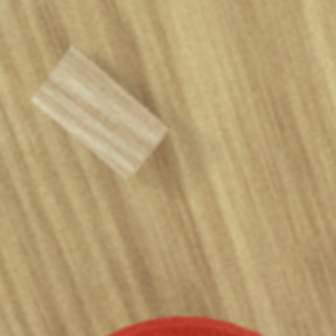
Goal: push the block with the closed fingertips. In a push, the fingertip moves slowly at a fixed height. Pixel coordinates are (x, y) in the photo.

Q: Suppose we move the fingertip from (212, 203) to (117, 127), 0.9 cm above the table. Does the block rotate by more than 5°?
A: No
